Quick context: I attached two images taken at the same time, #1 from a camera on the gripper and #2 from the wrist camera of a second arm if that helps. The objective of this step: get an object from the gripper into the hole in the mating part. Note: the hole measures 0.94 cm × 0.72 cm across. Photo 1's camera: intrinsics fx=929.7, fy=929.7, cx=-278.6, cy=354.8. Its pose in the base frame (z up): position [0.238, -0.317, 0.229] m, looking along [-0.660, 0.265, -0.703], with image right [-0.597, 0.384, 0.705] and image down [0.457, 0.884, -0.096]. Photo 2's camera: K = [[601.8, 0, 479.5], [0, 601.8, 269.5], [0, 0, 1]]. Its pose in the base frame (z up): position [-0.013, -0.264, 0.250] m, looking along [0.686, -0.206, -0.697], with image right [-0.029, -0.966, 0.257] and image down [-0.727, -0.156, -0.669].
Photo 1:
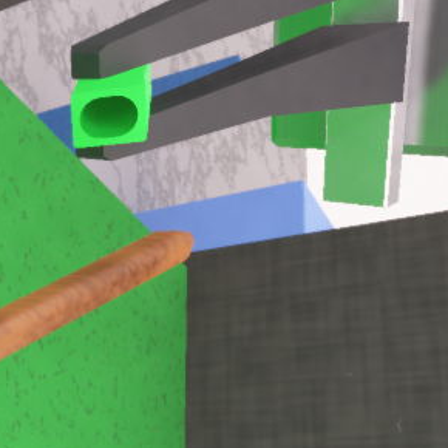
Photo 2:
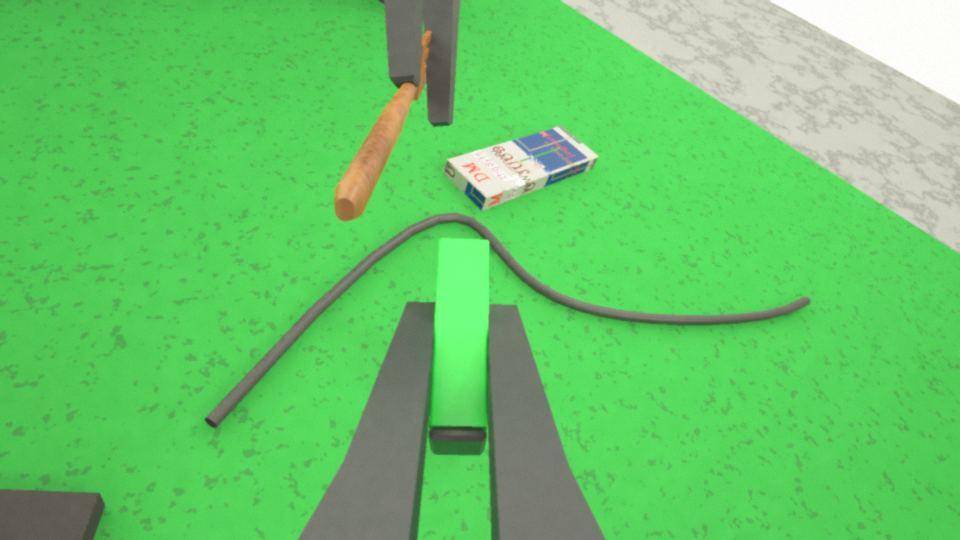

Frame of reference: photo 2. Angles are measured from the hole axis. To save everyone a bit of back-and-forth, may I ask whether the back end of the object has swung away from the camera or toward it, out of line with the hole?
Away
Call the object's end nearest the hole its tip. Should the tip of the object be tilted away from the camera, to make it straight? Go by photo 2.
Yes
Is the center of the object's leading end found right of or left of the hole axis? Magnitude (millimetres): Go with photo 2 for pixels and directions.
Left, 23.5 mm
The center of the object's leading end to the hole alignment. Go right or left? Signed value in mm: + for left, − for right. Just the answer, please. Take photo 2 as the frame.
-23.5
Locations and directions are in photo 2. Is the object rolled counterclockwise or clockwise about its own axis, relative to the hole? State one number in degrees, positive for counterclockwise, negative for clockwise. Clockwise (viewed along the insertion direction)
6
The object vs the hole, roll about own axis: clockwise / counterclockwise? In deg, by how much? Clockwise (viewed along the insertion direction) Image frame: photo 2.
Counterclockwise, 6 degrees
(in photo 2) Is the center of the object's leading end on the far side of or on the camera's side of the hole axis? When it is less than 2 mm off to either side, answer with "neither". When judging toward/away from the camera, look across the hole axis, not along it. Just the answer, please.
Camera's side
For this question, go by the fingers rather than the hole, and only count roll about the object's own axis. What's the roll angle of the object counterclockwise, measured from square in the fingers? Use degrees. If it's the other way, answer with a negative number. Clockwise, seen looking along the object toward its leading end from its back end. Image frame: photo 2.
27
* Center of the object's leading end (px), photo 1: (180, 240)
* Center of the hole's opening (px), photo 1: (108, 117)
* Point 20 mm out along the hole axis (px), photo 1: (100, 146)
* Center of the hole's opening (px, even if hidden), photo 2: (463, 254)
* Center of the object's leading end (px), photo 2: (344, 209)
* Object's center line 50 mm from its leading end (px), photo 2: (389, 126)
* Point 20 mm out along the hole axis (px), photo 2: (466, 175)
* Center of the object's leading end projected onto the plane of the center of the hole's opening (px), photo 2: (342, 220)
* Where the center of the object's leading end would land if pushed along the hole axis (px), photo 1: (180, 235)
